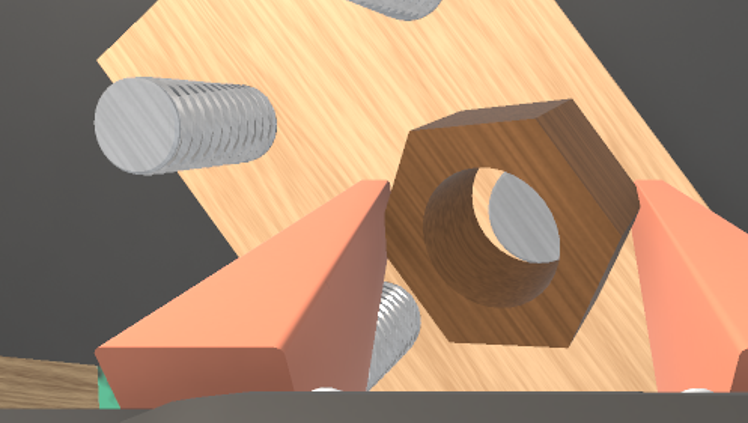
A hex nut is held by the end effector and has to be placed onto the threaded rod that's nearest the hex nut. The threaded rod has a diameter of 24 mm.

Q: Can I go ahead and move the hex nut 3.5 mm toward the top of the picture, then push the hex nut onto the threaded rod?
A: Not yet. That move goes the wrong way. Tilt the hex nut's back end 11 degrees right and 10 degrees toward the top of the picture, pivoting on its leading end. Move the hex nut 3.5 mm toward the bottom of the picture. Then guide it straight on.
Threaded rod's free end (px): [540, 211]
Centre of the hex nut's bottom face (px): [530, 203]
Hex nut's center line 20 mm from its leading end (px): [489, 238]
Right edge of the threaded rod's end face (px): [592, 213]
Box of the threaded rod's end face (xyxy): [490, 160, 592, 261]
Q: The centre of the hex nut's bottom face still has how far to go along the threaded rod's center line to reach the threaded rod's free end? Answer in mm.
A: Unclear when looking along the axis: about 4 to 19 mm. A look from the side would help.
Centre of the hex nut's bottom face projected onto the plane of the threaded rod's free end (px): [539, 195]
